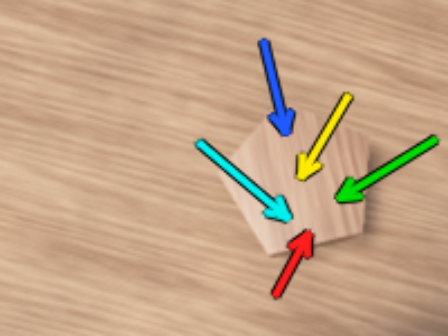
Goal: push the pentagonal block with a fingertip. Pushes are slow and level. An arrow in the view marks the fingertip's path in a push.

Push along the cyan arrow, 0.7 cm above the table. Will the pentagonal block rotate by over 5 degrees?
Yes.
